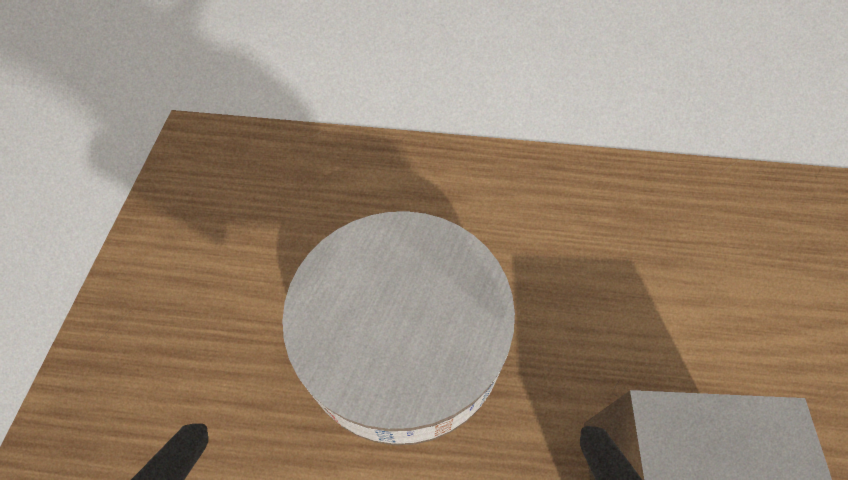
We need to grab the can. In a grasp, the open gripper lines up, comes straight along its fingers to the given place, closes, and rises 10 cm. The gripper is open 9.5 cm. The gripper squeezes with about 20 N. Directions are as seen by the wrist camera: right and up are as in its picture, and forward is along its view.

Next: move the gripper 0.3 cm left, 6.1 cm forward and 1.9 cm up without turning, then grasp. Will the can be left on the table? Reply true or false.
false

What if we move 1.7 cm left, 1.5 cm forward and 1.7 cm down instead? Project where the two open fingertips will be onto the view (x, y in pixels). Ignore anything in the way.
[171, 472] and [503, 474]

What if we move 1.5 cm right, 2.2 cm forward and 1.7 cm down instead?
[289, 462] and [607, 465]
